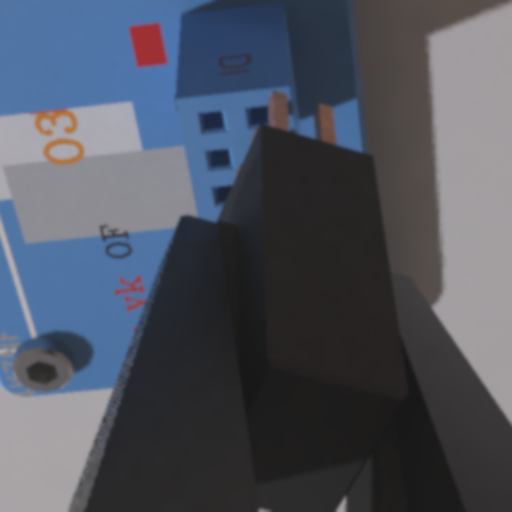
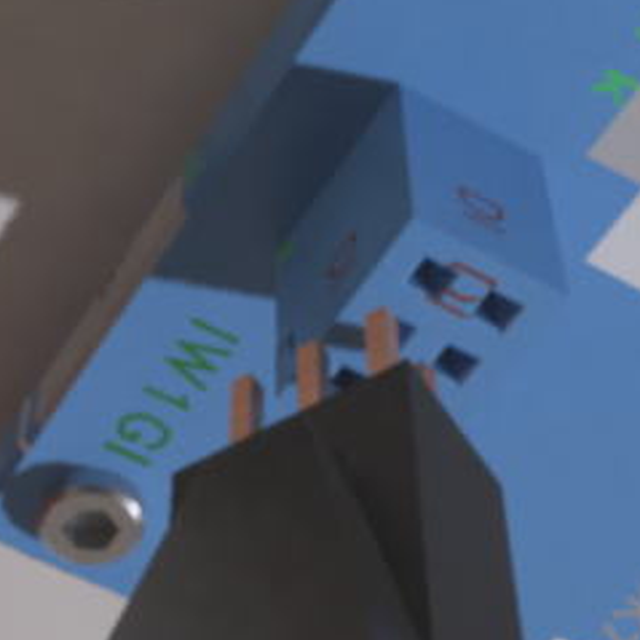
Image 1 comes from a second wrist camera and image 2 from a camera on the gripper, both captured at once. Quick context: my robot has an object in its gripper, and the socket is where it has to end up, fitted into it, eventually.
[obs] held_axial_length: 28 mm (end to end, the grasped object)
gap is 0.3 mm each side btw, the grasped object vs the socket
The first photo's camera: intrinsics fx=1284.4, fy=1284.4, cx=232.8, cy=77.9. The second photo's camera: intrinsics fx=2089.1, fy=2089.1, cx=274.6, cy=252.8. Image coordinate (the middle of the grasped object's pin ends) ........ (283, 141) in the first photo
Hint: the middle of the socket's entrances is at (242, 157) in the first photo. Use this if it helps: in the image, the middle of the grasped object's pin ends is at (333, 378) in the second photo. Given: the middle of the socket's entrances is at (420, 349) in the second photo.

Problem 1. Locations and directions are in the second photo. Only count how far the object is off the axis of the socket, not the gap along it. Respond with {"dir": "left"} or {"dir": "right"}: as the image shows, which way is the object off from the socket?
{"dir": "left"}
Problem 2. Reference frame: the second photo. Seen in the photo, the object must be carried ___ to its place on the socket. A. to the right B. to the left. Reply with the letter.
A
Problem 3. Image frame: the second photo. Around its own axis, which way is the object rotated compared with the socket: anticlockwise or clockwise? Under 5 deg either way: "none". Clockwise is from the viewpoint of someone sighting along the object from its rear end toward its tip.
Clockwise
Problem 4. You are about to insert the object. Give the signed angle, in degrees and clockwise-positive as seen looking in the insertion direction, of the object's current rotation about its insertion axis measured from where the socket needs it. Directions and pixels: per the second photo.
+27°
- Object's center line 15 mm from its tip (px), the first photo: (290, 282)
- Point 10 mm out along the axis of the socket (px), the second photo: (433, 491)
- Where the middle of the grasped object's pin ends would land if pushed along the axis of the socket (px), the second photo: (332, 355)
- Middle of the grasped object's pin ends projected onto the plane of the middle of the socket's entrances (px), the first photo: (282, 127)
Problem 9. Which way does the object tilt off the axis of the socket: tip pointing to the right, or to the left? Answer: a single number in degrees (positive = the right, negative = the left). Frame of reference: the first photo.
0
